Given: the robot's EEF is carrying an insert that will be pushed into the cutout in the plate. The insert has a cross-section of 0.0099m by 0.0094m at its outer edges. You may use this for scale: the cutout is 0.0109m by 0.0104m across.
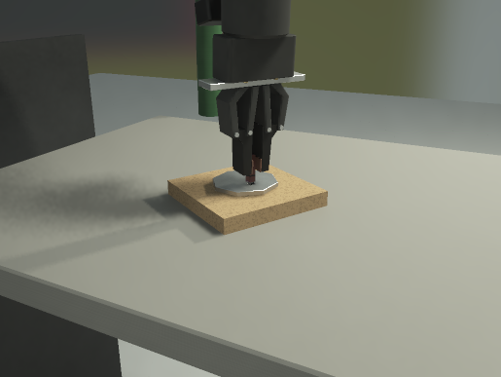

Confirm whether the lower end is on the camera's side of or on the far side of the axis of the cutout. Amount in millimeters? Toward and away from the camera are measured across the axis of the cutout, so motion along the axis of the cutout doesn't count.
Hard to tell from this view: somewhere between 5 mm to the camera's side and 7 mm to the far side. I'd look again from closer, or from another side.
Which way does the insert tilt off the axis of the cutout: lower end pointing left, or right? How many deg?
left, 0.3 deg
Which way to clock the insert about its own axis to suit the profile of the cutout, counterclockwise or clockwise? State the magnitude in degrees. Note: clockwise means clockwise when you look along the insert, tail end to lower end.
Can't tell exactly from this view: probably between 17.0 deg clockwise and 31.0 deg counterclockwise. I'd look again from closer, or from another side.
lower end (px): (250, 181)
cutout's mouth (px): (250, 183)
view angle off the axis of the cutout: 69.6 deg
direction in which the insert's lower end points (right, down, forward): [0.01, 0.95, 0.32]
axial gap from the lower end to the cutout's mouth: 2 mm
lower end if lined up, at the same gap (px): (250, 181)
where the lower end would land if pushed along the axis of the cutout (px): (250, 183)
